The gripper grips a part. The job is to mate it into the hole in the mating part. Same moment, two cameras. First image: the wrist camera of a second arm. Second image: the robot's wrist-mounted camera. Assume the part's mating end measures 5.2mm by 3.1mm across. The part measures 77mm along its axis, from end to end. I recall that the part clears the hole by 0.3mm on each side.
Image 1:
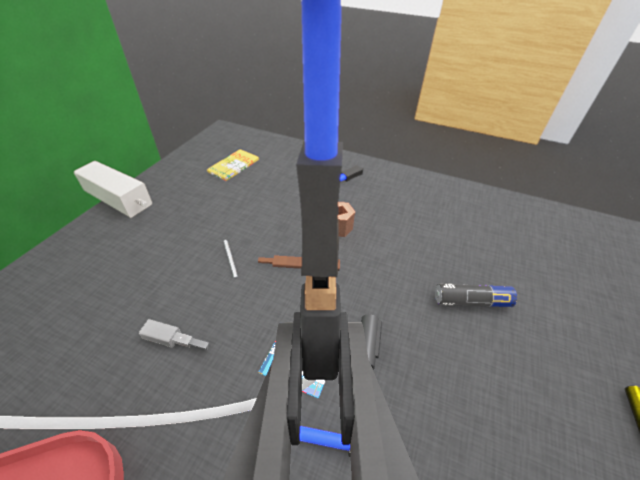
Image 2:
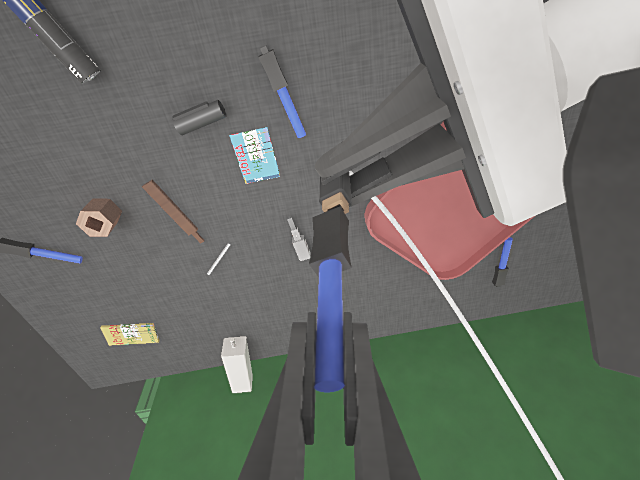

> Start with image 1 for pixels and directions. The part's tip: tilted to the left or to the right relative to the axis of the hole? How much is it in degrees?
0.0°
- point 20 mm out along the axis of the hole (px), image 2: (336, 240)
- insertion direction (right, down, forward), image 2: [0.02, -0.65, 0.76]

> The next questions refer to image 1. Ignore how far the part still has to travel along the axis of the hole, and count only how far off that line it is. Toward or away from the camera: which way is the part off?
Away from the camera

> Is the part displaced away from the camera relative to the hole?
Yes
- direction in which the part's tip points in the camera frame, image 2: [0.03, -0.66, 0.75]
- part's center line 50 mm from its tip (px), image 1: (321, 53)
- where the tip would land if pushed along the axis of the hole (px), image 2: (330, 212)

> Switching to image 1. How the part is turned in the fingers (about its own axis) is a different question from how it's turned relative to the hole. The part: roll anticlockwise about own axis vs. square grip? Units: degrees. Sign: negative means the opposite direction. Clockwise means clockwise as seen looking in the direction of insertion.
26.5
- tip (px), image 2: (330, 212)
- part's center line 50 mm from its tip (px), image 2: (329, 305)
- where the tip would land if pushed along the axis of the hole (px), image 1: (321, 274)
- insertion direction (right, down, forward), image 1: [0.00, 0.81, 0.58]
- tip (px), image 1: (321, 273)
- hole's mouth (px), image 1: (320, 280)

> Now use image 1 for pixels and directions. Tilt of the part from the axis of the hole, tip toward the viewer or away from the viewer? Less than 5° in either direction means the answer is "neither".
neither
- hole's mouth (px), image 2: (335, 210)

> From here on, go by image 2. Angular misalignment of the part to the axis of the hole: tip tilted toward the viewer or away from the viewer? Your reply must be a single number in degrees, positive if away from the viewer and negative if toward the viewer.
-0.3
